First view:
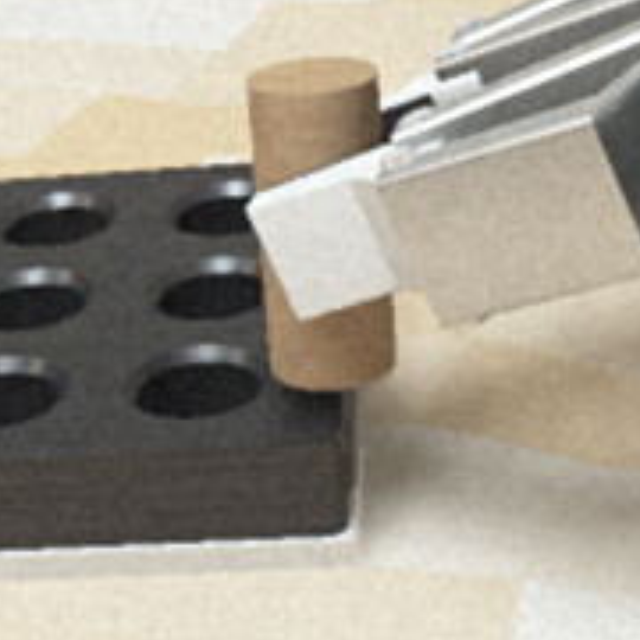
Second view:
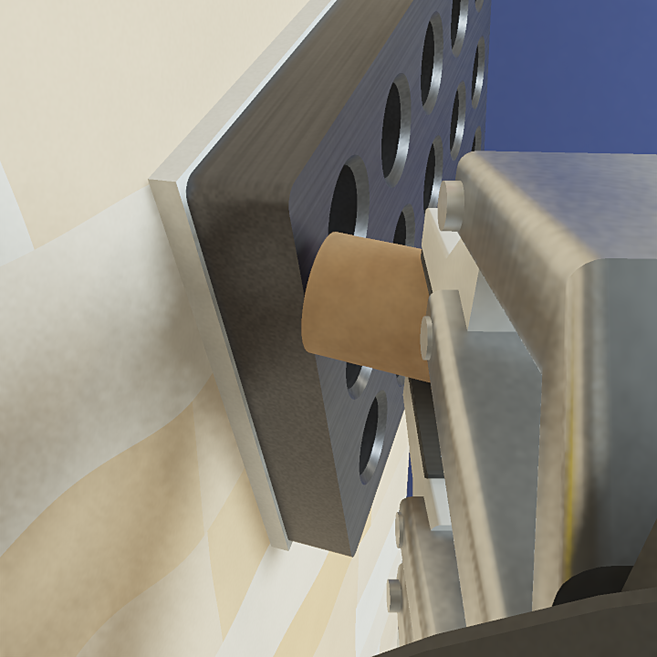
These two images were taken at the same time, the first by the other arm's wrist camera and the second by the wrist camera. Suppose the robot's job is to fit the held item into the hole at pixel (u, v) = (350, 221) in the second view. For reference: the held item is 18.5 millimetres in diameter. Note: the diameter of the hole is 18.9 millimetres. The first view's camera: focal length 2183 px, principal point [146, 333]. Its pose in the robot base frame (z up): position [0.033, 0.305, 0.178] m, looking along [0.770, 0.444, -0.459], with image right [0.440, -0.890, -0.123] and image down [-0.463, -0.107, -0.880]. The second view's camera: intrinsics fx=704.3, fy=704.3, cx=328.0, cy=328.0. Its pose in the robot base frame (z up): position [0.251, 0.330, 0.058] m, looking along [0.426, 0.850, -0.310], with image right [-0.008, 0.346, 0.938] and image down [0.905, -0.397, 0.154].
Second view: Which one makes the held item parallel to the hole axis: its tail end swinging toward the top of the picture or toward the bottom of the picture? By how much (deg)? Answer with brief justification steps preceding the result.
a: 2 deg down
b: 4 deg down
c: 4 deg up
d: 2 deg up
Tip at [323, 292]
10 mm back along its center line: [387, 307]
If it were straight, that would be at [387, 302]
The difference has a component of 5.1 px toward the bottom of the picture
At about 6.81 px/mm, that's 5.1 / 6.81 = 0.7 mm
Its tail end leans asin(0.7 / 10) = 4° that way, so its tip points toward the top of the picture
Final answer: c
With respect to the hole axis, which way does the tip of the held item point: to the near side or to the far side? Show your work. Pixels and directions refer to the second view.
If it were straight, the held item would be seen about 71° from end-on
It's seen about 74° from end-on
Its tail end leans 74 - 71 = 3° to the far side, so its tip points to the near side
Final answer: Near side
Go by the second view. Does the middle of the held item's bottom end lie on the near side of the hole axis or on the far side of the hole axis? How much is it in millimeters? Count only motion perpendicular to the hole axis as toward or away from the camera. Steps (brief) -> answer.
The second view: tip at [323, 292], hole at [350, 221]
The first view: tip at [334, 363], hole at [197, 380]
Let g be the gap along the axis, d the offset away from the second view's camera, and s the offset downward in the second view
s ≈ 11.9 mm
In the second view it looks -2.7 mm out along the axis: 0.95 g + 0.3 d - 0.02 s = -2.7
In the first view it looks 20.3 mm across the axis (right is positive): -0.66 d + 0.75 s = 20.3
Solving: g = 2.9 mm, d = -17.2 mm
Final answer: Near side, 17.2 mm
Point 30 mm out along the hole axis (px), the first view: [174, 199]
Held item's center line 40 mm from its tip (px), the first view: [314, 103]
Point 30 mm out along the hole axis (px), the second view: [527, 241]
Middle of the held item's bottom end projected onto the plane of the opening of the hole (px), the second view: [306, 290]
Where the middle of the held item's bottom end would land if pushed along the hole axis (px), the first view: [335, 379]
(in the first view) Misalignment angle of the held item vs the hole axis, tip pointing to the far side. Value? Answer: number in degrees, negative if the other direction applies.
-5
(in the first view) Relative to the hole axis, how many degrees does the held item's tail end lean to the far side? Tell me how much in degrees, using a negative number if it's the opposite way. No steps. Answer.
+5
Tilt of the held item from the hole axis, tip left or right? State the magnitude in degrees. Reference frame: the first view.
Left, 1 deg
